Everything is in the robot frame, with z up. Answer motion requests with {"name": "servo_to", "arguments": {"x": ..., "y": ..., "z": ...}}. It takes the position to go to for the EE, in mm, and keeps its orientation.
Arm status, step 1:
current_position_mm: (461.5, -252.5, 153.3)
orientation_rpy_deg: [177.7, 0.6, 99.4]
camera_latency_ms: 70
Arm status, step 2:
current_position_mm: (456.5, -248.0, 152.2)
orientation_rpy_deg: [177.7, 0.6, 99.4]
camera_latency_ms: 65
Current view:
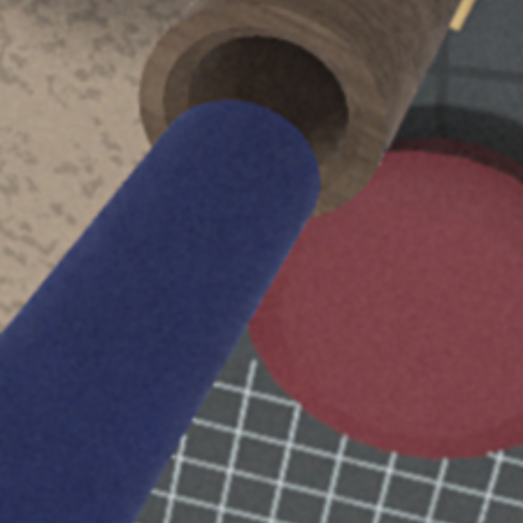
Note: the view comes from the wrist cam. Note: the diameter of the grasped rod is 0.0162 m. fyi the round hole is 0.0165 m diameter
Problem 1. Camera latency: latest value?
65 ms
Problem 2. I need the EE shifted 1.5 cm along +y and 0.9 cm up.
{"name": "servo_to", "arguments": {"x": 456.5, "y": -233.0, "z": 161.2}}
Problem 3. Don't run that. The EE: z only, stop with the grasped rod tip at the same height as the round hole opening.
{"name": "servo_to", "arguments": {"x": 456.5, "y": -248.0, "z": 147.4}}
